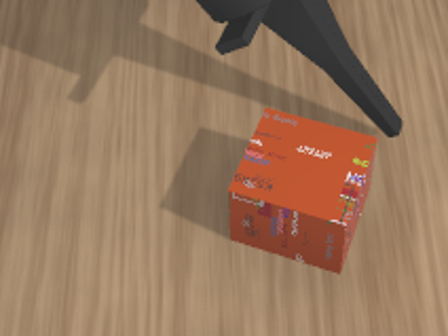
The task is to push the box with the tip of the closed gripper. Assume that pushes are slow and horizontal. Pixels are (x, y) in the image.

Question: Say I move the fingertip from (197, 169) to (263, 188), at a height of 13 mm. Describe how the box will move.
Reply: It slides along with almost no turn.
